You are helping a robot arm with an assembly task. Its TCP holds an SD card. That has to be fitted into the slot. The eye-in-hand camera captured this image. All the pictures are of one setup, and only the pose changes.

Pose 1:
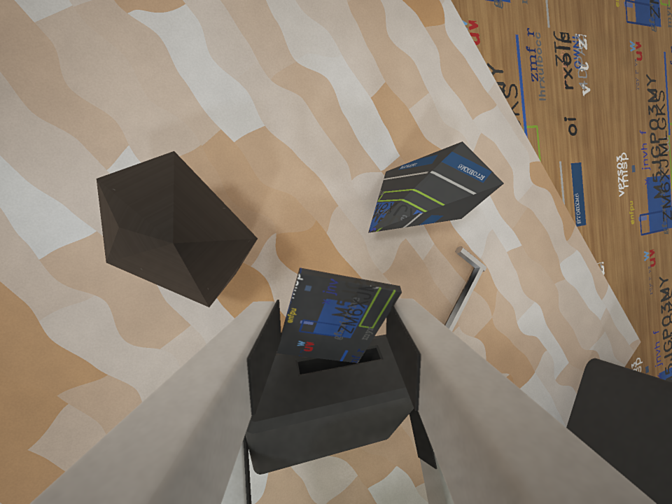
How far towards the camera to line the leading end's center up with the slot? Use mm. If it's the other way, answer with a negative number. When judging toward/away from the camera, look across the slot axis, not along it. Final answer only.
-3.2

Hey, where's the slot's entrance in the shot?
x=340, y=359

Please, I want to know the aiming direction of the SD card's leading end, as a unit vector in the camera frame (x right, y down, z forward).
[-0.27, 0.75, 0.61]

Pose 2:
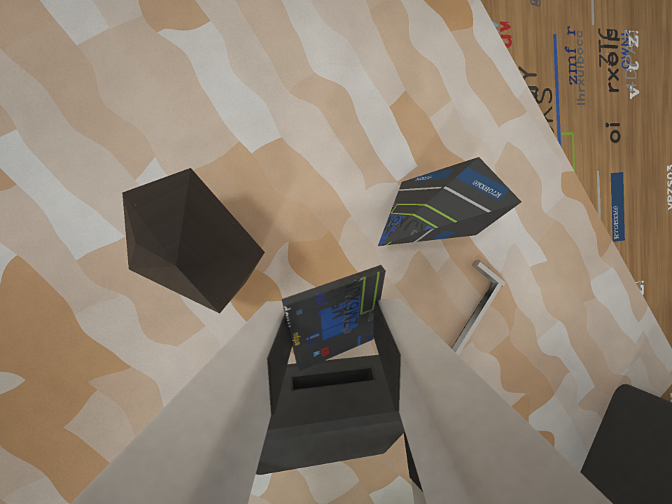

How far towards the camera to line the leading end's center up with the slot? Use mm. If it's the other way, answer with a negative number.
2.5

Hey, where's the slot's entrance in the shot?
x=333, y=377

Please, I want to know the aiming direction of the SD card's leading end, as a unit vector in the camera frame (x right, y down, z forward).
[0.00, 0.71, 0.70]

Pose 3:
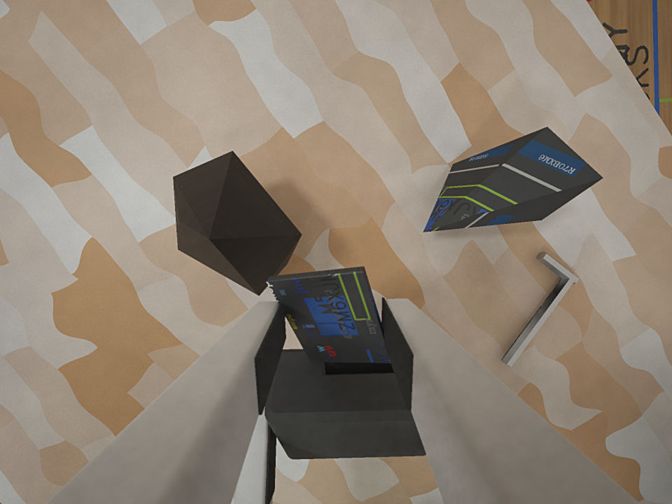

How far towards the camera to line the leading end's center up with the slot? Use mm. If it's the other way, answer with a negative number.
-1.0

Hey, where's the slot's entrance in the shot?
x=367, y=366

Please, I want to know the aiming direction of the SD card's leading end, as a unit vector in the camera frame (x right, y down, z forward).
[0.29, 0.81, 0.52]

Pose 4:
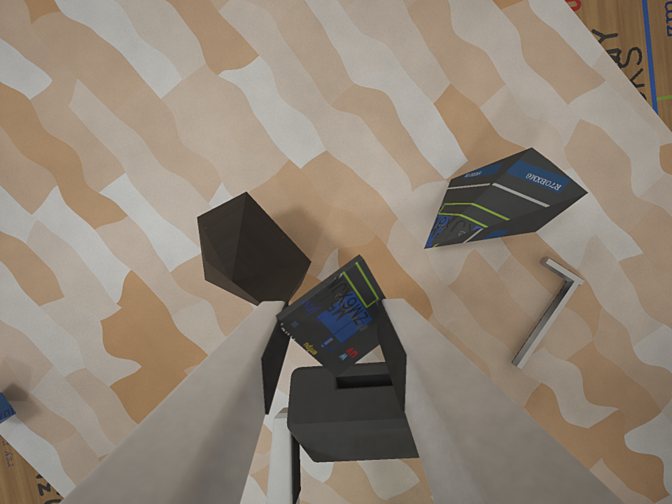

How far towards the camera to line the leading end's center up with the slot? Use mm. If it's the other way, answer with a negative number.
1.0

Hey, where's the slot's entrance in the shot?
x=374, y=379

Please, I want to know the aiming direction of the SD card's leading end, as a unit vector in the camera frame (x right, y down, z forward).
[0.42, 0.65, 0.63]

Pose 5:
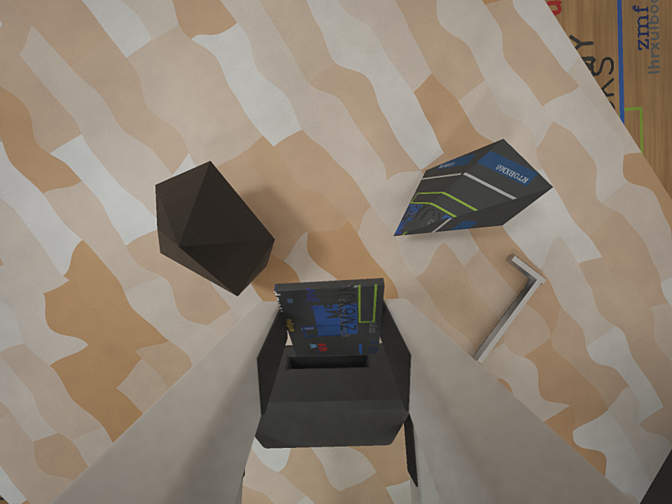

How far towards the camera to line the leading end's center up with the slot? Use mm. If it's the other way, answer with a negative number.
-1.6

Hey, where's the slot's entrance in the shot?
x=328, y=361

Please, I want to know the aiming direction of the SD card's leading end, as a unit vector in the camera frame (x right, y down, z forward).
[0.06, 0.71, 0.70]

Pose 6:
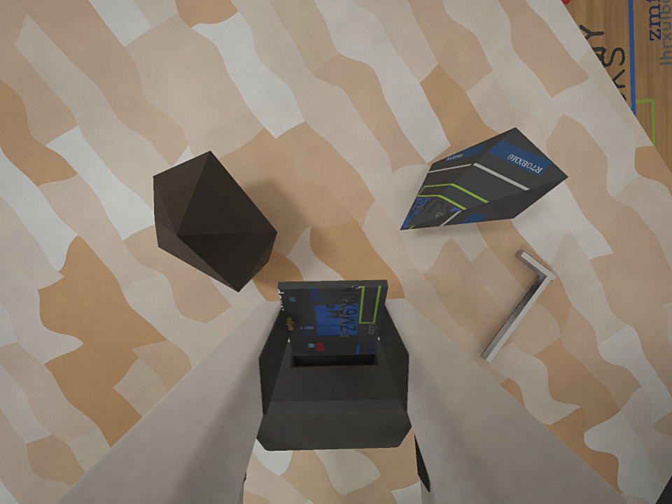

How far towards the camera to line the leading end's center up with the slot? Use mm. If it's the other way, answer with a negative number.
0.0

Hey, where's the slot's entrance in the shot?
x=334, y=358

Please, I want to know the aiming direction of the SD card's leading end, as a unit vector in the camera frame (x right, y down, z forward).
[0.00, 0.71, 0.70]

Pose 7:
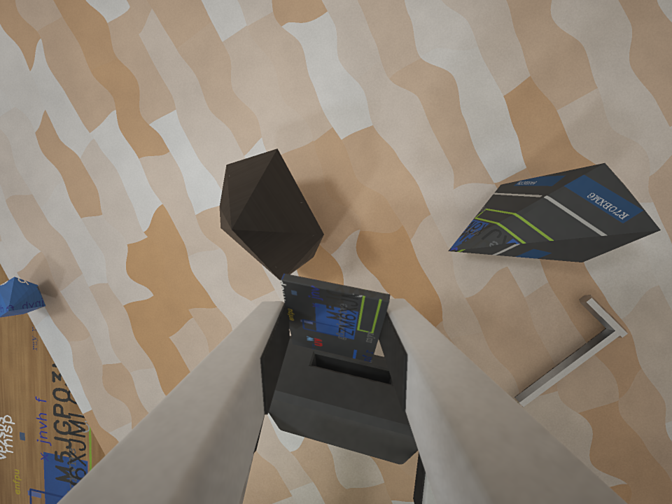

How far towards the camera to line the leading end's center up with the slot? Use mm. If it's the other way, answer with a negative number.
1.3

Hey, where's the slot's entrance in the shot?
x=351, y=367

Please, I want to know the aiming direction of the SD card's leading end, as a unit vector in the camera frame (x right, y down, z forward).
[-0.03, 0.68, 0.73]

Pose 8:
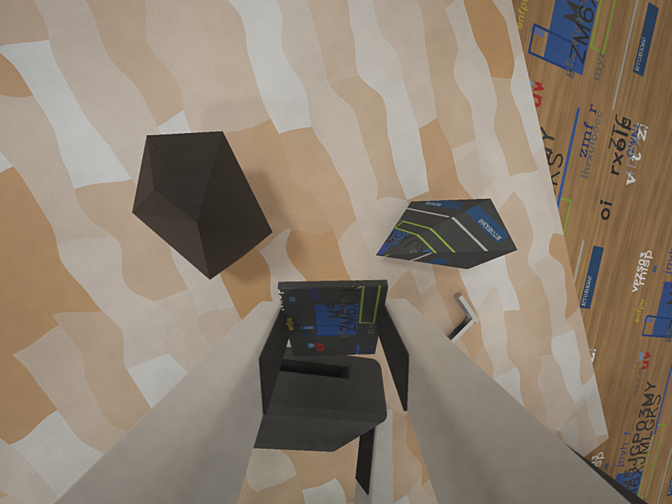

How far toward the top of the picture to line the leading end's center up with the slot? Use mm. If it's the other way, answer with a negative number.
0.4

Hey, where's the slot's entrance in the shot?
x=312, y=367

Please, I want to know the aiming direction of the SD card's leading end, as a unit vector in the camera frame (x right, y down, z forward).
[0.00, 0.71, 0.70]
